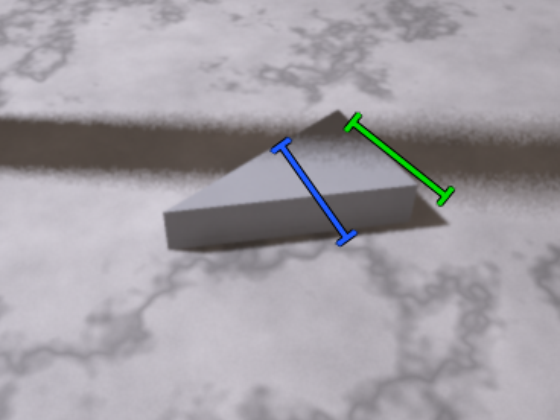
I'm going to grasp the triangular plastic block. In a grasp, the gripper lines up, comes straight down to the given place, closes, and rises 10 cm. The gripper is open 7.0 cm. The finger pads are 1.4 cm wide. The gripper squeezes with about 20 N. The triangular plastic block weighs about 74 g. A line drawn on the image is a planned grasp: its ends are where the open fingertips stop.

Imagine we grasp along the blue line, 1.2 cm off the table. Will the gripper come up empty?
No
